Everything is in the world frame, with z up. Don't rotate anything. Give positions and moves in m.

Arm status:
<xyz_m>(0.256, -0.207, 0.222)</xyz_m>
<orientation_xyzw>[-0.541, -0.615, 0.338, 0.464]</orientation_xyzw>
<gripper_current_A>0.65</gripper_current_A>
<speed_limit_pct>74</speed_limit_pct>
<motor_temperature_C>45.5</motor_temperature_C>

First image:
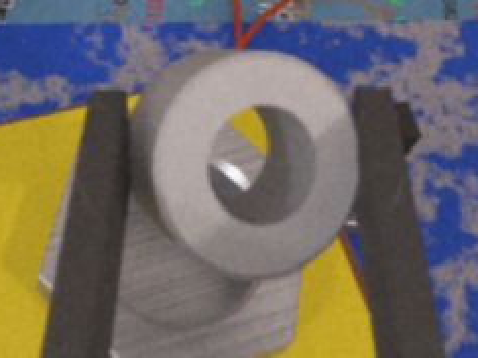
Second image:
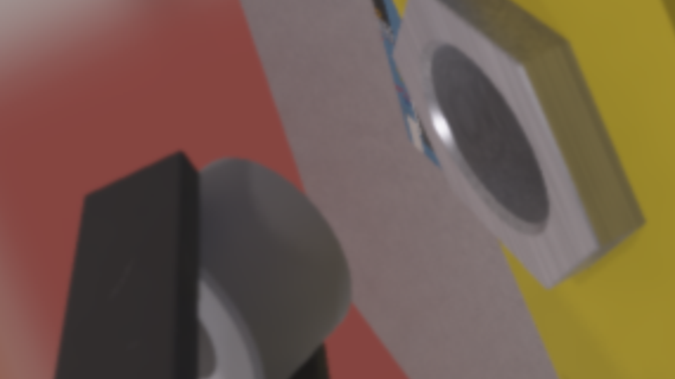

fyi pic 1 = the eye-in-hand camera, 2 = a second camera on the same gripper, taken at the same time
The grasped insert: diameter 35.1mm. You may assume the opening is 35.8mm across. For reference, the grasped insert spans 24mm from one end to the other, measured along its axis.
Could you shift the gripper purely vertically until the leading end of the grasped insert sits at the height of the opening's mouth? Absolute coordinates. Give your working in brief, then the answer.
Now at (0.256, -0.207, 0.222)
Move by (0.000, 0.000, -0.044)
x: 0.256 + 0.000 = 0.256
y: -0.207 + 0.000 = -0.207
z: 0.222 - 0.044 = 0.178
Answer: (0.256, -0.207, 0.178)
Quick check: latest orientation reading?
[-0.541, -0.615, 0.338, 0.464]
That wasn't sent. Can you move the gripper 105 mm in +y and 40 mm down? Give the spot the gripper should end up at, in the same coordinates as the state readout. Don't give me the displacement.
(0.256, -0.102, 0.182)
